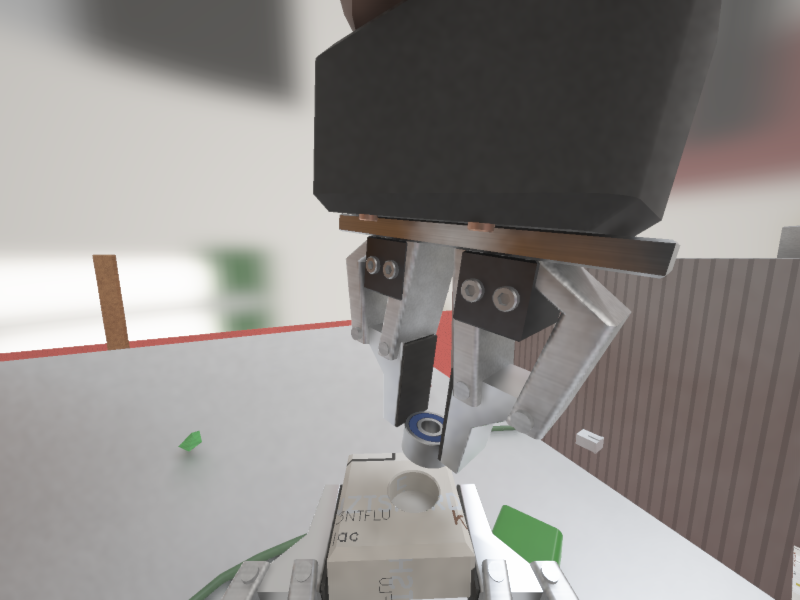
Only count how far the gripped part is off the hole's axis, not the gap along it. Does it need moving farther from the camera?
Yes.

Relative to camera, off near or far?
Near

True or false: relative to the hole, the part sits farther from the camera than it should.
False

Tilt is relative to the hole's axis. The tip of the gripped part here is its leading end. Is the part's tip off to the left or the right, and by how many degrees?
The left, 8°

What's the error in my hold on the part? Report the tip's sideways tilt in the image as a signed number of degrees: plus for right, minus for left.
-8°

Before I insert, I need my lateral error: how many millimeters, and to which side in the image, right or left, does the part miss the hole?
4.5 mm, right

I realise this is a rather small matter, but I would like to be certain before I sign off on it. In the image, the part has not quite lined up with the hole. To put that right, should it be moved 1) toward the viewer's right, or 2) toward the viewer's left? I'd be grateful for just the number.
2

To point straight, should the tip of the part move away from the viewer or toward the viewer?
toward
